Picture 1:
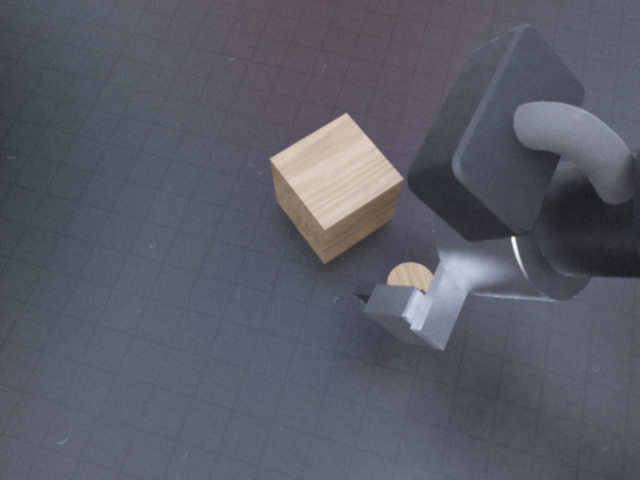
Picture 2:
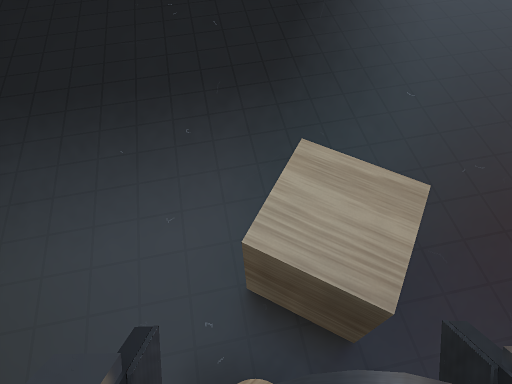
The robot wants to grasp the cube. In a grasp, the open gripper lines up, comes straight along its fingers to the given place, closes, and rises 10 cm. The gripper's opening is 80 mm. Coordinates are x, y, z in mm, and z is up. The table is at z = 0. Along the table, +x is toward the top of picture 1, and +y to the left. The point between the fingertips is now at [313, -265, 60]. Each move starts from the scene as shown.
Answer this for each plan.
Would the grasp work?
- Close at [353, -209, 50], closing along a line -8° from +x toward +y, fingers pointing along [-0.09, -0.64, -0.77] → No
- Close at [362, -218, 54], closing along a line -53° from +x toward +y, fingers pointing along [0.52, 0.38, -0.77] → Yes
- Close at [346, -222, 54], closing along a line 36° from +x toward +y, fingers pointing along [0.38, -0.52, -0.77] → Yes
